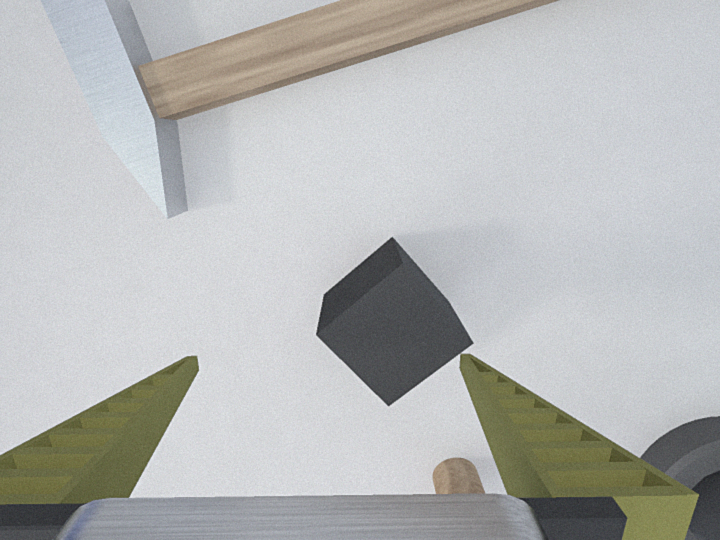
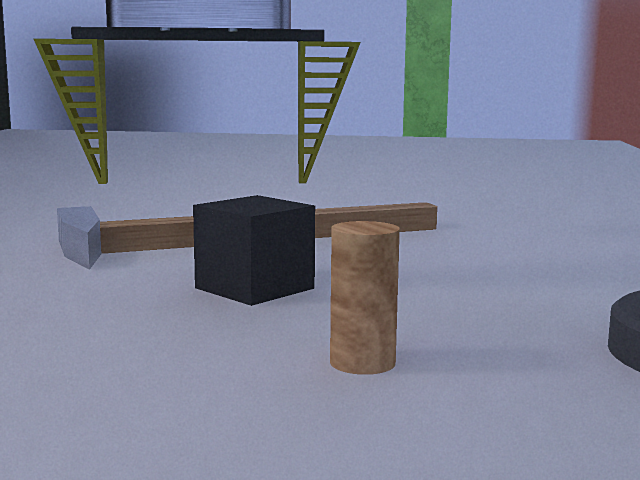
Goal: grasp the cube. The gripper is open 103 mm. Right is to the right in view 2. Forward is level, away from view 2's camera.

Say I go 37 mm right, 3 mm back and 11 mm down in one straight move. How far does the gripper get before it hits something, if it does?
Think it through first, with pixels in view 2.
Path of the gripper's tip: (203, 182) to (270, 204)
Height above the table: 61 mm to 50 mm
Nothing is in the way.
Answer: All the way
